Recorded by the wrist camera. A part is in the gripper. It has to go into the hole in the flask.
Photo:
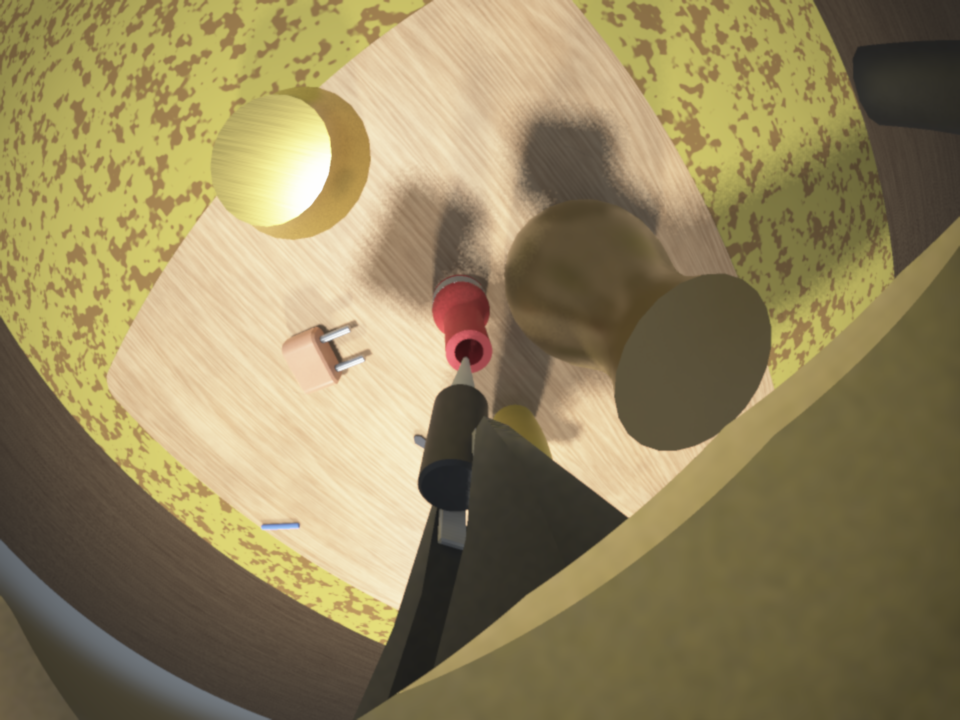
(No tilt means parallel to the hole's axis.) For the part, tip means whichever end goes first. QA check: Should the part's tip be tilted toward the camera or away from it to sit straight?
The tip should be tilted 2° toward the camera.
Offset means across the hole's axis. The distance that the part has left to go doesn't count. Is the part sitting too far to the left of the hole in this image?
Yes
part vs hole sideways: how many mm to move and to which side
2 mm, right
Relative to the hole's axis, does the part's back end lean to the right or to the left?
Left
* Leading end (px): (465, 360)
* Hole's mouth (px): (469, 352)
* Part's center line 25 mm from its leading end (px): (462, 392)
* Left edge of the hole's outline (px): (454, 354)
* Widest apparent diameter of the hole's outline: 30 px
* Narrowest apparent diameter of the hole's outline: 27 px
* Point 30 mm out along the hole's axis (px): (476, 389)
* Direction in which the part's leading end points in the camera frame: [0.00, -0.40, 0.92]
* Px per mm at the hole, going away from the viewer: 2.3
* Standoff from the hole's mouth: 7 mm
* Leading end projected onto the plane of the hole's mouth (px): (464, 352)
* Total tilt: 6 degrees
